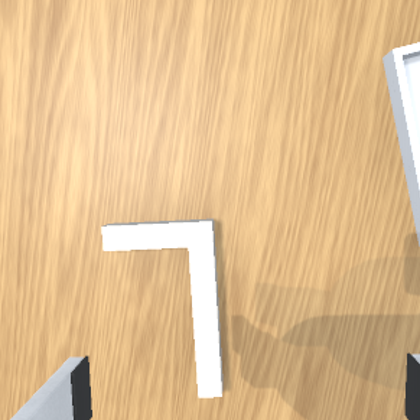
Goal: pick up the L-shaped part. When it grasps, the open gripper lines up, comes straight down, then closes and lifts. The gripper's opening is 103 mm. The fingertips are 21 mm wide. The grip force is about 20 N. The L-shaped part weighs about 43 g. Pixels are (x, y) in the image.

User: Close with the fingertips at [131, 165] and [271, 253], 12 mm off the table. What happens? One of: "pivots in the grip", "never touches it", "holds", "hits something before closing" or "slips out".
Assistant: slips out
